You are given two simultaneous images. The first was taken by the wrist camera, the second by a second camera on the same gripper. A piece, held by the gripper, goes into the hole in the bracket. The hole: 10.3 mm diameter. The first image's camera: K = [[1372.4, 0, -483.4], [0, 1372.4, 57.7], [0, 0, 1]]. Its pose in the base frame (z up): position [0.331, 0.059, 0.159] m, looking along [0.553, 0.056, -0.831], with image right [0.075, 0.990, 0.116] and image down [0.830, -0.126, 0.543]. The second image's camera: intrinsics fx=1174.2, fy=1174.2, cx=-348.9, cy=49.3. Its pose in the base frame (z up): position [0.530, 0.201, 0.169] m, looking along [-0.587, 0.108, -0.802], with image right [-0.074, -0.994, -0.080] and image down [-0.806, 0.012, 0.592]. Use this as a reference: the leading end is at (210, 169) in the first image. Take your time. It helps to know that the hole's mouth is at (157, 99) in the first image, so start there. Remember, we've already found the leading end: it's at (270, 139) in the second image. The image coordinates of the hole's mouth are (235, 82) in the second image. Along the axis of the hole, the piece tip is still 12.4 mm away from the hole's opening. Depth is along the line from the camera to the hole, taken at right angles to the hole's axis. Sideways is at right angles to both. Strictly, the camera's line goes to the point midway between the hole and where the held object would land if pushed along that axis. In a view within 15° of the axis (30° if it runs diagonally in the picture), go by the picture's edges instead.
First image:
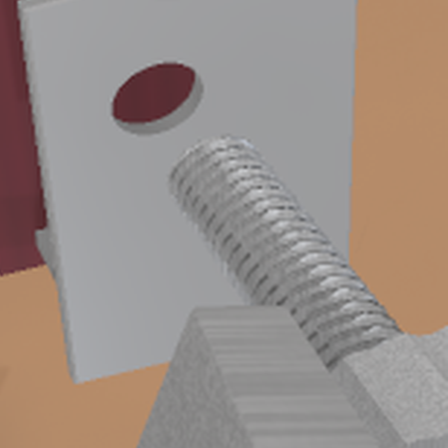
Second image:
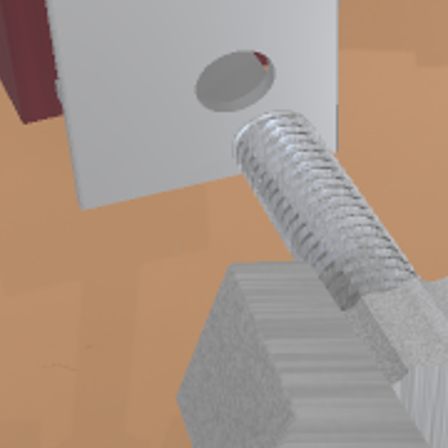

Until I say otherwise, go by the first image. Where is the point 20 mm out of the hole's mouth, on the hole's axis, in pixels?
(238, 214)
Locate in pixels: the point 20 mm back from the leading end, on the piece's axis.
(309, 301)
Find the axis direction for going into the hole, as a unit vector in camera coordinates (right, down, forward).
[-0.03, -0.57, 0.82]
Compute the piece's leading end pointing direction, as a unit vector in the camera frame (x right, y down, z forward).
[-0.06, -0.57, 0.82]
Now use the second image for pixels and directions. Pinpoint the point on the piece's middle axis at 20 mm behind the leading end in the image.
(344, 253)
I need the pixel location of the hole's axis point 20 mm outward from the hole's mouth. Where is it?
(303, 180)
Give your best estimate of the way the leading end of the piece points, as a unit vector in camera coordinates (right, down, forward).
[0.02, -0.57, 0.82]
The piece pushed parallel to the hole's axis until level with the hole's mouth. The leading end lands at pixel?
(230, 80)
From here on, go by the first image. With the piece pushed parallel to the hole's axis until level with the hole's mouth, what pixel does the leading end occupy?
(162, 101)
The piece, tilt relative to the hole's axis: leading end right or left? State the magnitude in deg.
Left, 1.0°
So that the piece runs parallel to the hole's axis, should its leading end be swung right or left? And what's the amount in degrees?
Right, 1.0°
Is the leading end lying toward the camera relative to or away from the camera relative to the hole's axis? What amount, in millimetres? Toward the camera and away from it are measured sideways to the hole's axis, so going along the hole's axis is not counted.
Away, 1 mm
